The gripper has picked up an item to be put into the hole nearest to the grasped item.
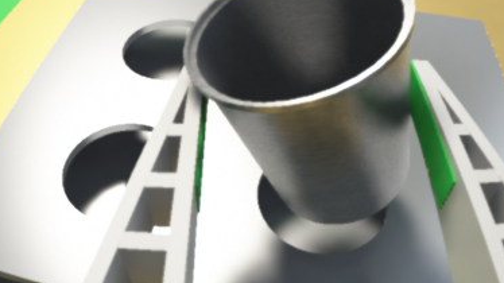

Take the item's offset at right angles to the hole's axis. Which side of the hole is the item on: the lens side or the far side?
the far side
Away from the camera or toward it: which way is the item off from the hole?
away
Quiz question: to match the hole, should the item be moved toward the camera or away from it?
Toward it
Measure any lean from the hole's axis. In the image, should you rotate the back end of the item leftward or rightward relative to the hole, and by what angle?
Rightward, 19°
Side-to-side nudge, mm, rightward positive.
-3.1 mm
